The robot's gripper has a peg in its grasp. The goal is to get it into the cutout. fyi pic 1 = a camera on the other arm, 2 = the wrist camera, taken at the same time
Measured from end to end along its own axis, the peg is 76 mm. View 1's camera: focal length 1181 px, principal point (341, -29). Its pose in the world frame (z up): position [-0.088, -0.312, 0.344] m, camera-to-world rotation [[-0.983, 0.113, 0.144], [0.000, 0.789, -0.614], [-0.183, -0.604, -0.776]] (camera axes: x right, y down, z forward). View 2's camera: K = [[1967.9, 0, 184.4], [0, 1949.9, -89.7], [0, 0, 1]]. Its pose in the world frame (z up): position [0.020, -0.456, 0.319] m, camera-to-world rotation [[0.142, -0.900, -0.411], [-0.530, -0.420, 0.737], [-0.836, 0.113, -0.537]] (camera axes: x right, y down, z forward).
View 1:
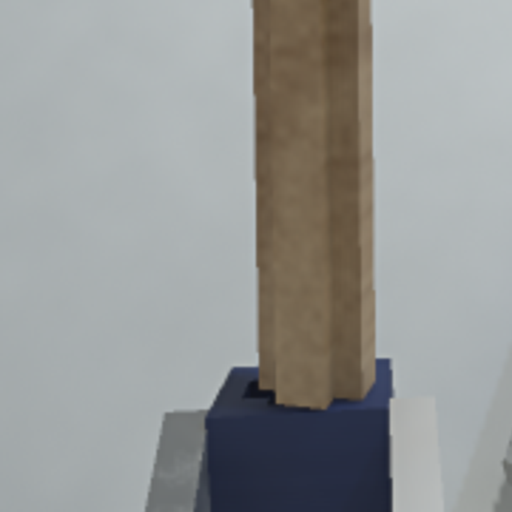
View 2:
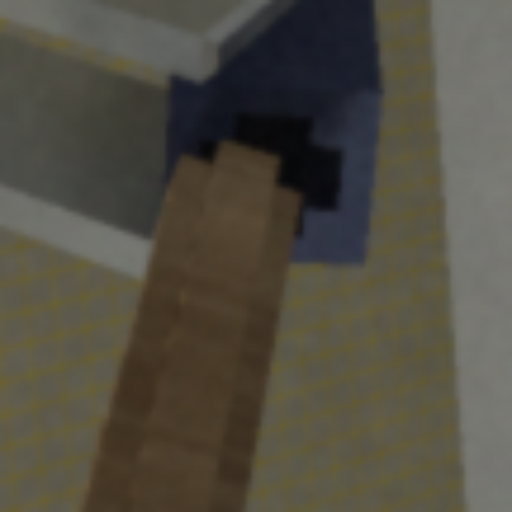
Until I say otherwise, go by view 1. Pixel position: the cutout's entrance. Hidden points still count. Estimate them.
(304, 386)

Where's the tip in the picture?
(317, 384)

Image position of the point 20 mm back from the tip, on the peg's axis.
(314, 177)

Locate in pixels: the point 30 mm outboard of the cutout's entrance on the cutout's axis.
(282, 80)

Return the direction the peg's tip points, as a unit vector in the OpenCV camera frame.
[0.01, 1.00, 0.06]

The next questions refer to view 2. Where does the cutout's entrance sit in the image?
(269, 175)

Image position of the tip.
(232, 196)

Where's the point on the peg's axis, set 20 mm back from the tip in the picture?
(193, 365)

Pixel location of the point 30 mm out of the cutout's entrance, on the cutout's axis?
(269, 424)

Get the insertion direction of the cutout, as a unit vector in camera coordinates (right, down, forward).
[0.04, -0.44, 0.90]

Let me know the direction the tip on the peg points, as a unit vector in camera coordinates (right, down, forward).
[0.16, -0.49, 0.86]

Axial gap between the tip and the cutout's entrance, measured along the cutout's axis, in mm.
1 mm

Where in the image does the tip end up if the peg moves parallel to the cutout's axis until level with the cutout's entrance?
(232, 190)

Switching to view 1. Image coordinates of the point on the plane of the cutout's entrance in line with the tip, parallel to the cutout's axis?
(318, 393)

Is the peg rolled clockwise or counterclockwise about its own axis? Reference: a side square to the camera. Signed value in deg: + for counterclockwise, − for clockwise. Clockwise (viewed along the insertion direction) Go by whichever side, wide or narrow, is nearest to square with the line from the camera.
-18

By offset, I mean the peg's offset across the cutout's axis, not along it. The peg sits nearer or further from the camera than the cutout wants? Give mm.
Nearer, 3 mm.

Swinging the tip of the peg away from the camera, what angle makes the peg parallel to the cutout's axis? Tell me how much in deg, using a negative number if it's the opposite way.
-7

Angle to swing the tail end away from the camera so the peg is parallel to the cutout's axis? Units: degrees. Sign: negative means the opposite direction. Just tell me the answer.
7

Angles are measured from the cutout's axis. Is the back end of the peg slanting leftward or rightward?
It slants rightward.

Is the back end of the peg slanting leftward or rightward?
It slants rightward.

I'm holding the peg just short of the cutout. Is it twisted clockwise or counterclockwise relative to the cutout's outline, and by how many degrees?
Clockwise, 14 degrees.

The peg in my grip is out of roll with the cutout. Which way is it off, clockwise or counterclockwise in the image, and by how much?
Clockwise, by 14°.
